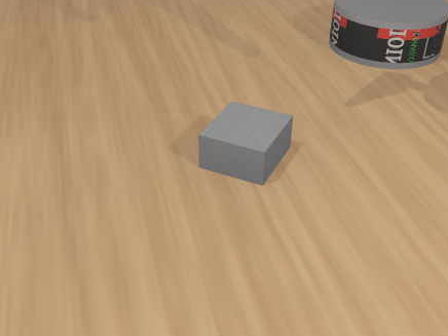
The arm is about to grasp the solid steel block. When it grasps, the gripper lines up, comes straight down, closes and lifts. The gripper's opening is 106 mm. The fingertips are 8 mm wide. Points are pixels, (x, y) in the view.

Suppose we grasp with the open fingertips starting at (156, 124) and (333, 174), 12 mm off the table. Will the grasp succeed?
Yes.
